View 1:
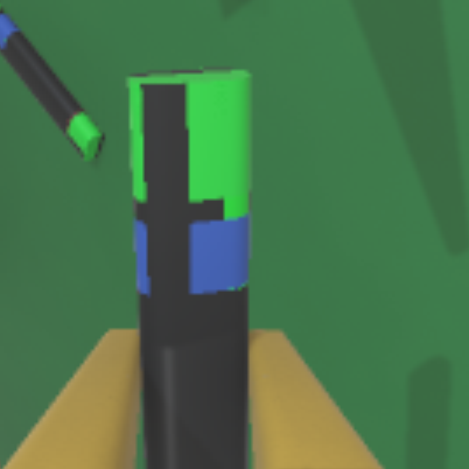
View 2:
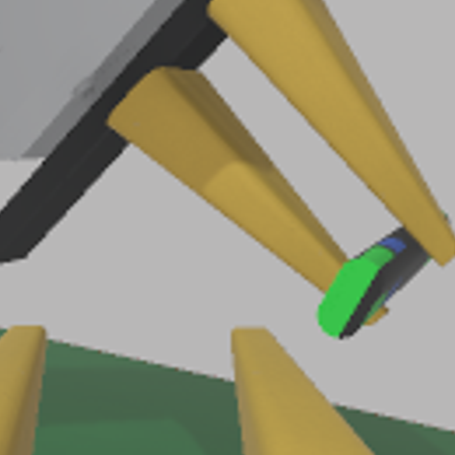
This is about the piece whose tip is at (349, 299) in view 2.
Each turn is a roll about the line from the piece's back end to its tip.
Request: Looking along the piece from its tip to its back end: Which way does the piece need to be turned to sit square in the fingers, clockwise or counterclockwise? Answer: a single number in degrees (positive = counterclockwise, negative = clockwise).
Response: -17.9
